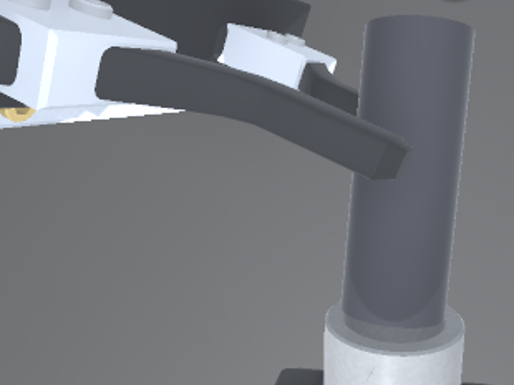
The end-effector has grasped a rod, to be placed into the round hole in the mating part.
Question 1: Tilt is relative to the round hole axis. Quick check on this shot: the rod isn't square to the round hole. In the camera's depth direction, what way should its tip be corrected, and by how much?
Away from the camera, 9.2°
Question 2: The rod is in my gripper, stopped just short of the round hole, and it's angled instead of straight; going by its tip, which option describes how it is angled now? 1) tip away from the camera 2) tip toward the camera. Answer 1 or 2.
2
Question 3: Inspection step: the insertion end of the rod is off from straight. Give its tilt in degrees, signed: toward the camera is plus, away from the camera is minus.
9.2°
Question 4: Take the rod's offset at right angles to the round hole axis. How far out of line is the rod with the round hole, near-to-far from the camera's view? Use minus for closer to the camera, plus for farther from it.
-2.0 mm
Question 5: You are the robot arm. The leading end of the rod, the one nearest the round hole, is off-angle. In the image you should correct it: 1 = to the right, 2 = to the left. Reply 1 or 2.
1
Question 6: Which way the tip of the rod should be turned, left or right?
It should be turned to the right.
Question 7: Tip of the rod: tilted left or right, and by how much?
Left by 2.8°
